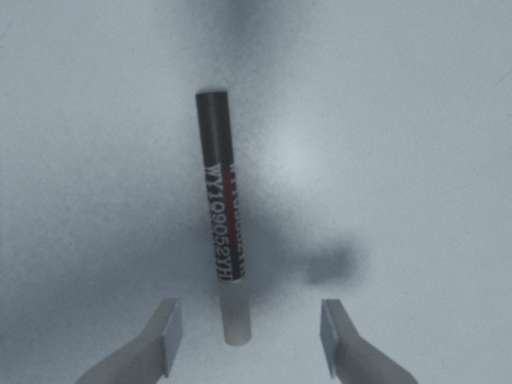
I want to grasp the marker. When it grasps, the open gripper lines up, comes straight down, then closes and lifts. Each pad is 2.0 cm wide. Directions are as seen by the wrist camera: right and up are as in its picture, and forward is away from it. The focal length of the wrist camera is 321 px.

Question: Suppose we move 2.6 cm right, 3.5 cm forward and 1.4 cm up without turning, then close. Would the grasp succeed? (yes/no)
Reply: no

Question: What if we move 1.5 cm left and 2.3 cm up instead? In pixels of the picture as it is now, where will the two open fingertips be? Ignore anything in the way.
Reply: [150, 268] and [288, 269]

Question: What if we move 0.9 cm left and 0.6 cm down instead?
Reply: [163, 330] and [302, 331]

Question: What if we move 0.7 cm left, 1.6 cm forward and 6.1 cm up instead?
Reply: [175, 187] and [300, 188]

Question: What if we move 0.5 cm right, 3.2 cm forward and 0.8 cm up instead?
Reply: [204, 280] and [318, 281]
